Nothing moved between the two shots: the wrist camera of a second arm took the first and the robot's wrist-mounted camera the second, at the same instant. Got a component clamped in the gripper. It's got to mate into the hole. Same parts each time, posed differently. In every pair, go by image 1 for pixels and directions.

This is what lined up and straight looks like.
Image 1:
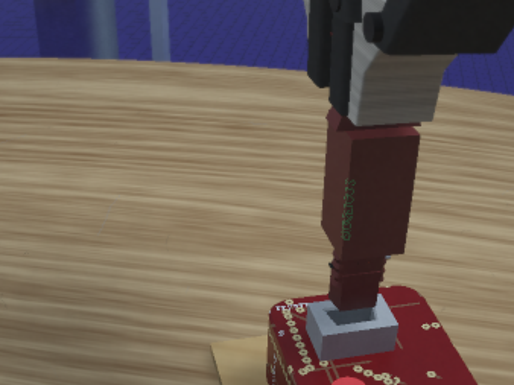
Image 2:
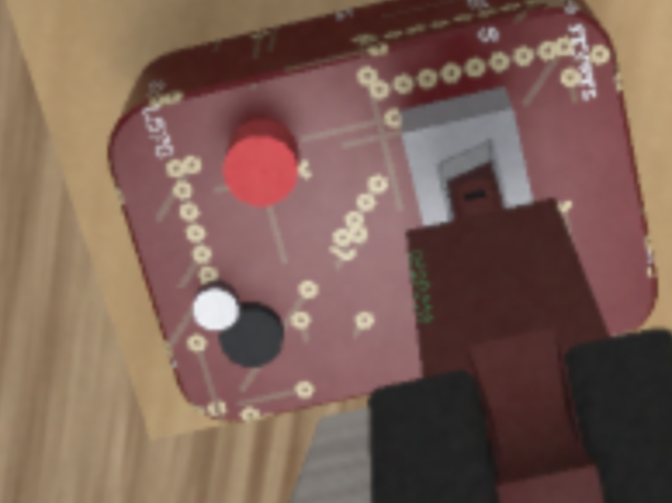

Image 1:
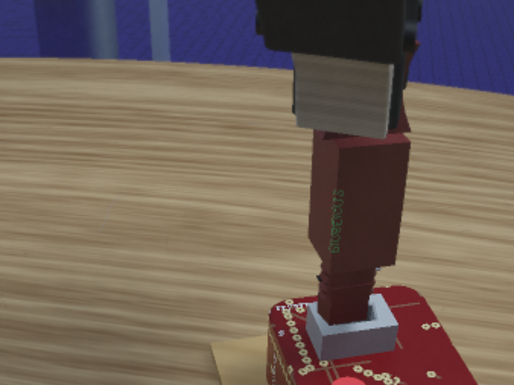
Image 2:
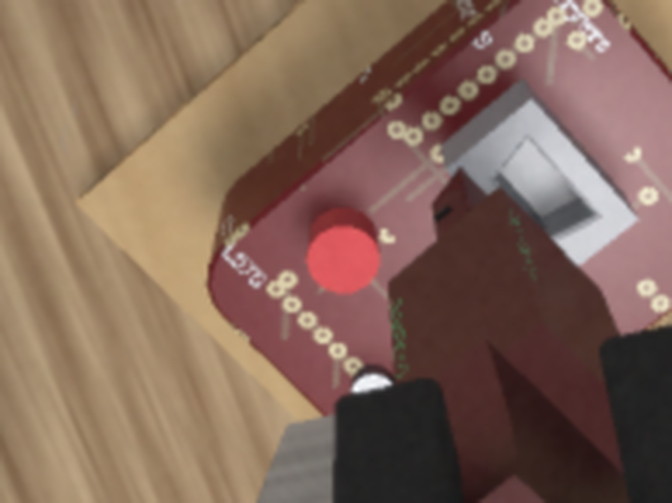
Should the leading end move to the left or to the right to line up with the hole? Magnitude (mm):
1.9 mm right
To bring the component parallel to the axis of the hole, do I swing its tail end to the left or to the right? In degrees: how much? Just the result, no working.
0°
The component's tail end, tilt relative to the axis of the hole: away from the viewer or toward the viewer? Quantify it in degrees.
0°
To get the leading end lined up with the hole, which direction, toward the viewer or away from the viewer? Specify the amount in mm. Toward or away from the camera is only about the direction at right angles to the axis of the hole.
6.9 mm away
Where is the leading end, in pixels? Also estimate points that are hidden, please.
(343, 316)
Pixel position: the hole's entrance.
(352, 313)
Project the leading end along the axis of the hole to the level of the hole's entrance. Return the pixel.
(341, 332)
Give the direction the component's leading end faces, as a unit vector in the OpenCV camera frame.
[0.05, 0.77, 0.64]

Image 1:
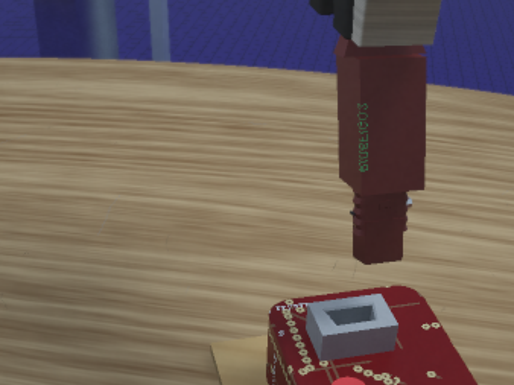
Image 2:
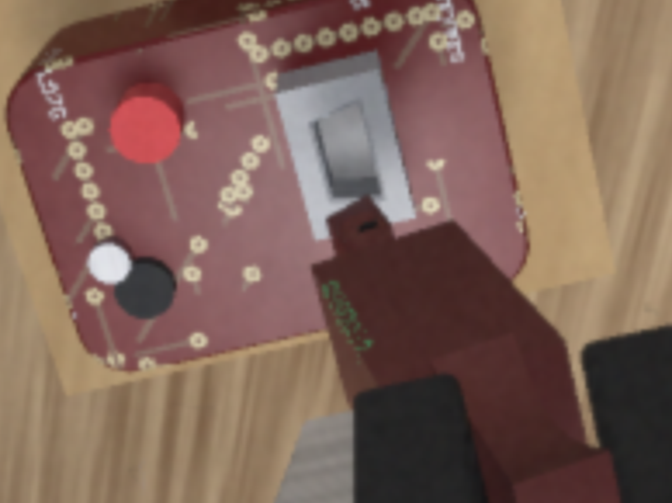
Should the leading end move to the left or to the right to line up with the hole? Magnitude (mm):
4.2 mm left
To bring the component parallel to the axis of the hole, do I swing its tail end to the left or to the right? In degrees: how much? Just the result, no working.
6° right
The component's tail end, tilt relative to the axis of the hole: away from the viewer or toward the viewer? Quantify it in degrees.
12° away
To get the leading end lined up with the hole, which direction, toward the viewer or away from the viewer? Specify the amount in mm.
1.8 mm toward
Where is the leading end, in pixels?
(379, 258)
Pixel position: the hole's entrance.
(352, 313)
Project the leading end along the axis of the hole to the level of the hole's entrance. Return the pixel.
(372, 311)
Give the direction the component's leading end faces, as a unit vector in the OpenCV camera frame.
[0.08, 0.89, 0.46]

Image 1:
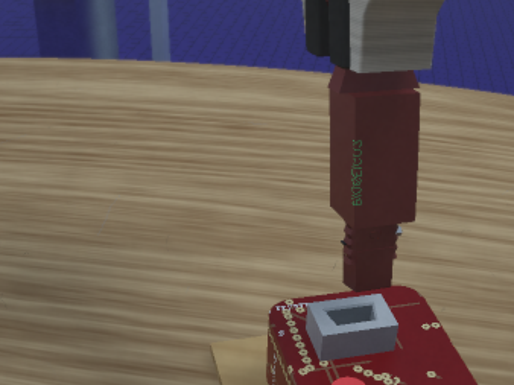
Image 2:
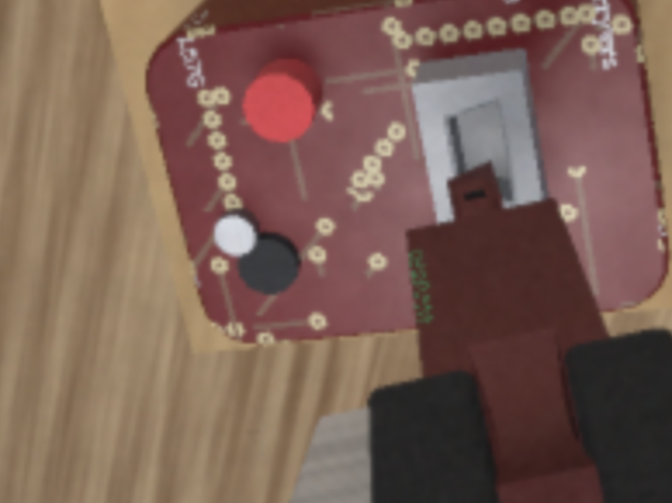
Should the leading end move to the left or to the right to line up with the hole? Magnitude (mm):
2.7 mm left
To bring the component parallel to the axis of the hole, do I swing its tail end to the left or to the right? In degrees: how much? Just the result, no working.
4° right
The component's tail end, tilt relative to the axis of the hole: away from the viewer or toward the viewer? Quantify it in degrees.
9° away
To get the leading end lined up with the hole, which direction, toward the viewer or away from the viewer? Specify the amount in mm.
1.1 mm toward
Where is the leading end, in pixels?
(369, 285)
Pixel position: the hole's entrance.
(352, 313)
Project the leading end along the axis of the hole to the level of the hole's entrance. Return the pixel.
(365, 312)
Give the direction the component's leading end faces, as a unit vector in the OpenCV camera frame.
[0.07, 0.86, 0.50]

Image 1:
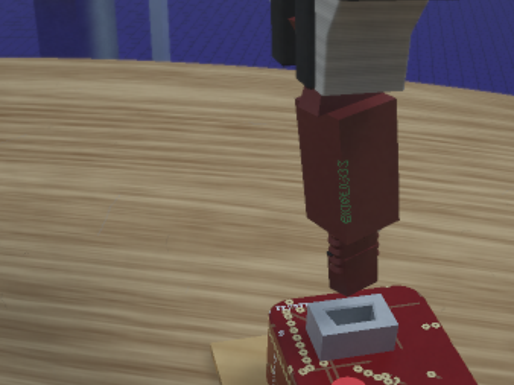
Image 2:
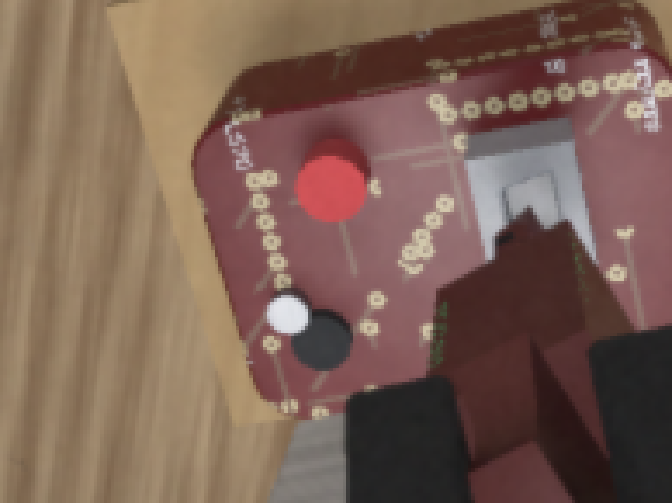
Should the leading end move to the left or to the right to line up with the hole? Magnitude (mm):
0.2 mm right
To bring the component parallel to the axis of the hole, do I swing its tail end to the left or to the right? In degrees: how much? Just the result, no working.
7° right
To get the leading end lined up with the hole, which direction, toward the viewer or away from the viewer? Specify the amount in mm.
0.1 mm away
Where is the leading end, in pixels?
(355, 284)
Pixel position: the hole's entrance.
(352, 313)
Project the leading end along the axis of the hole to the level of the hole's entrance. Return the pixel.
(352, 314)
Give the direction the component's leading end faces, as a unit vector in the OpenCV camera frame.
[0.17, 0.76, 0.63]
